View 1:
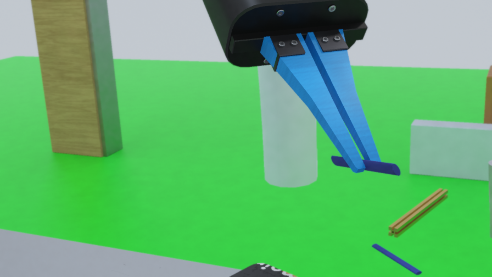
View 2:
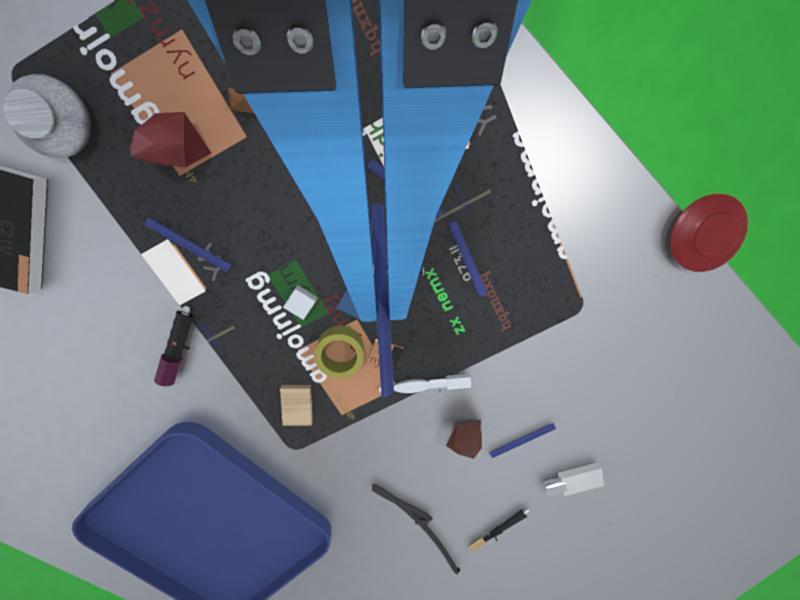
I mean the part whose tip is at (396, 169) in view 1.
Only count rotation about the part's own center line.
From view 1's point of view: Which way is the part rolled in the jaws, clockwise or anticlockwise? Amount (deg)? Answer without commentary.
anticlockwise, 29 degrees

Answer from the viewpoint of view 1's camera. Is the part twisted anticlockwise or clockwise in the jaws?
anticlockwise
